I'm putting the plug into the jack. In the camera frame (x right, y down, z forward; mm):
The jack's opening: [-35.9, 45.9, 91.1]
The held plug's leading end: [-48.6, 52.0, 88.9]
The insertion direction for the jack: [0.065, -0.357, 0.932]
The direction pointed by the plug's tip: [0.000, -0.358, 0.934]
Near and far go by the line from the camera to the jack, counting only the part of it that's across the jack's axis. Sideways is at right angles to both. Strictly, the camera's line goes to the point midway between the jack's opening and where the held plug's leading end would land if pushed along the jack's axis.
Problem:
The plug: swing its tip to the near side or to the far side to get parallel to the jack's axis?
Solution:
near side
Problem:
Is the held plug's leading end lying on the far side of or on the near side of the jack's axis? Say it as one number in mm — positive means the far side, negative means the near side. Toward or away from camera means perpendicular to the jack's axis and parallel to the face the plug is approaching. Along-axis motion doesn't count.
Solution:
11
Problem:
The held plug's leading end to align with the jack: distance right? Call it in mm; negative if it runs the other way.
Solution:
8
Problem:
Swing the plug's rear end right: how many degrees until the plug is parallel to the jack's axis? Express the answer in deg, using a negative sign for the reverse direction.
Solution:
-3
